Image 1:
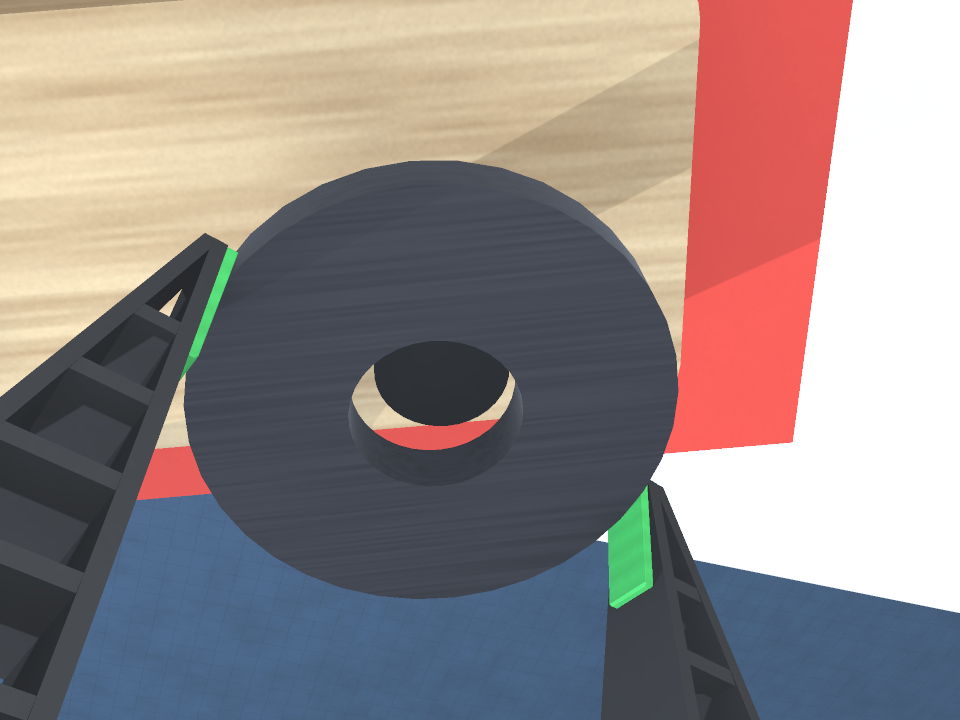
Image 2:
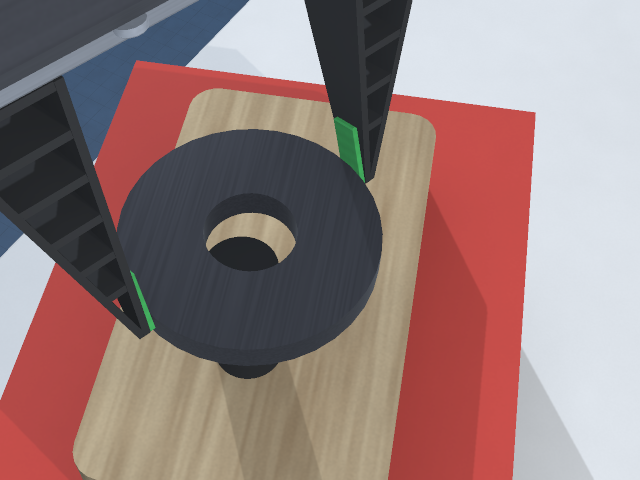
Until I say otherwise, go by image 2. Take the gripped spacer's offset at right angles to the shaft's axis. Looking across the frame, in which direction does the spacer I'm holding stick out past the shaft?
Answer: To the right.
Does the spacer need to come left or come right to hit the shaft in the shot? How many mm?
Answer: Left, 2.4 mm
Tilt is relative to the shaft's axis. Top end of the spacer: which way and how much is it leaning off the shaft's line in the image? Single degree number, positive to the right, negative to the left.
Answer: 1.6°
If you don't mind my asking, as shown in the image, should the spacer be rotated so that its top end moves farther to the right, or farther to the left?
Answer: Its top end should move 1.6° farther to the left.
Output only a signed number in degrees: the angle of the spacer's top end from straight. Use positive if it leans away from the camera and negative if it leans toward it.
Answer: -2.3
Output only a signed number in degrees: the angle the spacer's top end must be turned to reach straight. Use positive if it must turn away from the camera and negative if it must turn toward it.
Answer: 2.3
